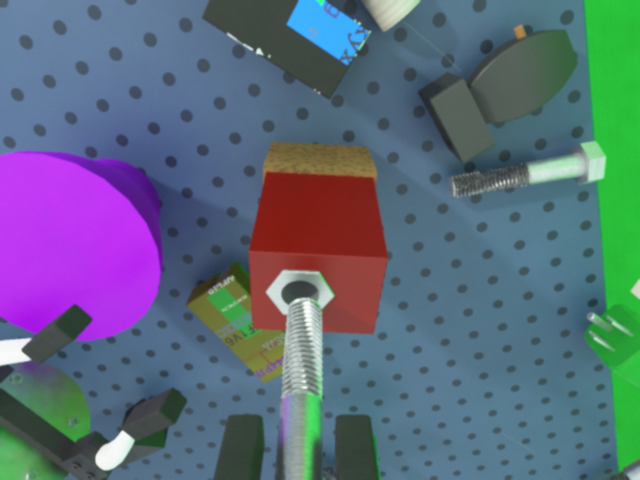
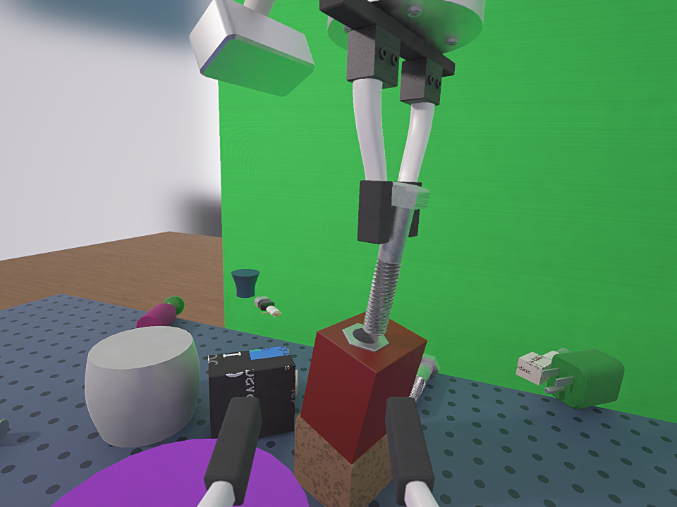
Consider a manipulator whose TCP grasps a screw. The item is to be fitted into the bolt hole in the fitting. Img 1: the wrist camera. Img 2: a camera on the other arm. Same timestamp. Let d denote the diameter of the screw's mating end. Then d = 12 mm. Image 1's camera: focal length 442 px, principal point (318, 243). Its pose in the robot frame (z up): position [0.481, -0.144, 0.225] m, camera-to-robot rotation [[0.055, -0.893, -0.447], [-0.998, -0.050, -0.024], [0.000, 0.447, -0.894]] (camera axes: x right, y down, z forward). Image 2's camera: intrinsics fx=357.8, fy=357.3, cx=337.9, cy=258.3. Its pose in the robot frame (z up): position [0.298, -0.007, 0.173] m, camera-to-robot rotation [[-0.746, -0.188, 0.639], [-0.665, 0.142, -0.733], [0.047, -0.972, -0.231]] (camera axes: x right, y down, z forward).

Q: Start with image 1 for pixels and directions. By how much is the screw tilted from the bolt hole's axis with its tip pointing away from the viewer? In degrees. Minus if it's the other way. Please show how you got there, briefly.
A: Tip at (304, 309)
50 mm back along its center line: (299, 446)
If it were straight, that would be at (298, 450)
The difference has a component of 4.1 px toward the viewer
At about 2.02 px/mm, that's 4.1 / 2.02 = 2.0 mm
Its back end leans asin(2.0 / 50) = 2° that way, so its tip points away from the viewer
Answer: 2

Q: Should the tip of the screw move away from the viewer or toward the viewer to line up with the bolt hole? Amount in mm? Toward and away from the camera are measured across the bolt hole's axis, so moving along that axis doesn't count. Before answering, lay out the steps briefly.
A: Image 1: tip at (304, 309), bolt hole at (300, 294)
Image 2: tip at (374, 330), bolt hole at (365, 335)
Let g be the gap along the axis, d the offset away from image 1's camera, and s the offset to the right in image 1
s ≈ 1.9 mm
In image 1 it looks 5.0 mm out along the axis: 0.69 g + 0.72 d - 0.01 s = 5.0
In image 2 it looks 3.7 mm out along the axis: 0.86 g - 0.27 d + 0.44 s = 3.7
Solving: g = 4.2 mm, d = 2.9 mm
Answer: toward, 2.9 mm

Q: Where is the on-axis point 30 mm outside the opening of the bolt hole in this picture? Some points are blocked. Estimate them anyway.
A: (295, 365)

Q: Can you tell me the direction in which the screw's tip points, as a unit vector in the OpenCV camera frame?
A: [0.00, -0.57, 0.82]

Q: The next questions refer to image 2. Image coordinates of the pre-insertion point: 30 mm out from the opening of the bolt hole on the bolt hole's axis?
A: (379, 282)

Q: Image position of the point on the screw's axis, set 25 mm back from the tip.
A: (384, 284)

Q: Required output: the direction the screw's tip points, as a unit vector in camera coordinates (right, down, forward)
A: [-0.16, 0.94, 0.31]

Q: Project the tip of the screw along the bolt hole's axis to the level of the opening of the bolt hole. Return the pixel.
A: (372, 337)

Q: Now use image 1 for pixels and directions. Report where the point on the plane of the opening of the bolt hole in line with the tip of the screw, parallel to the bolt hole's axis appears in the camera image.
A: (305, 300)
